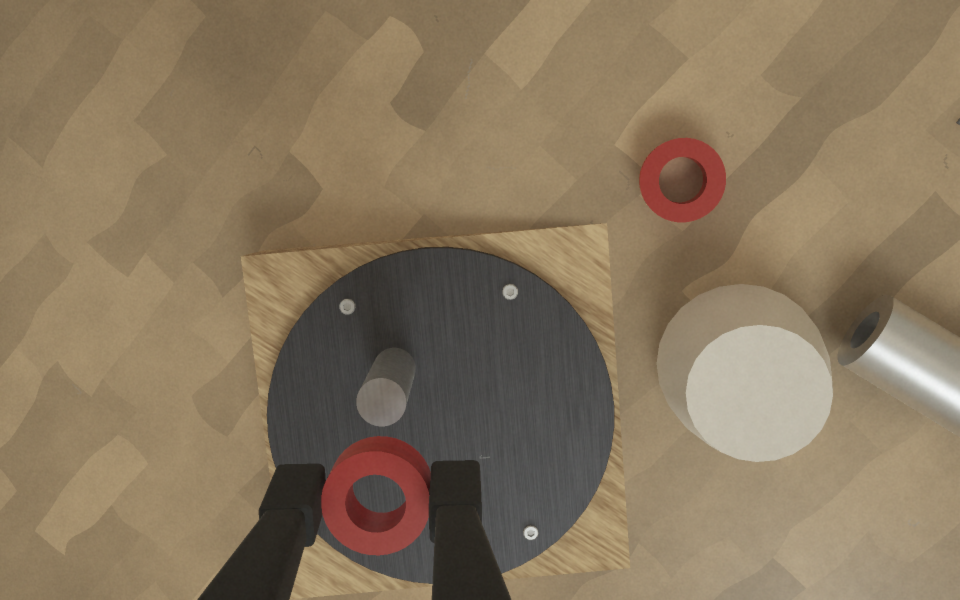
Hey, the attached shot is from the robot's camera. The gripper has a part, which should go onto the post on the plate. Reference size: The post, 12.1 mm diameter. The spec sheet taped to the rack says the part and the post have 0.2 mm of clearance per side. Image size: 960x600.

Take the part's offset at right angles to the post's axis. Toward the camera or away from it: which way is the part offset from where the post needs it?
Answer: Away

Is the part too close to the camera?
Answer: No.

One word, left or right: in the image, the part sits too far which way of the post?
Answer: right

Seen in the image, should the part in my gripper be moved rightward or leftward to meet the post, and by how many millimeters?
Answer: Leftward, 6.0 mm
